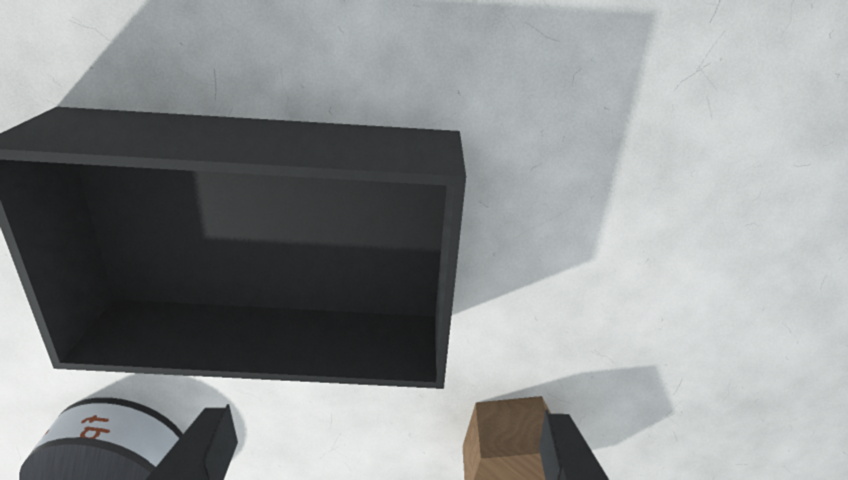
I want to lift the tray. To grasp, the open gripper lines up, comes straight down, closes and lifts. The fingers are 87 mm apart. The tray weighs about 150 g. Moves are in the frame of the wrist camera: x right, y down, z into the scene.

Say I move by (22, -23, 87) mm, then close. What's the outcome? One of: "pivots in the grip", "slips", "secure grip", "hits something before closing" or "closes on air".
secure grip

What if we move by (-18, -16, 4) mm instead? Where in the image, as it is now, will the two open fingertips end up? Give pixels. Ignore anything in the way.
(175, 363) and (475, 368)

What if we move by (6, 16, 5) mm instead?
(261, 471) and (559, 476)

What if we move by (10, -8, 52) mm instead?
(308, 355) and (537, 359)

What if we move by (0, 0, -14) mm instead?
(214, 441) and (553, 447)
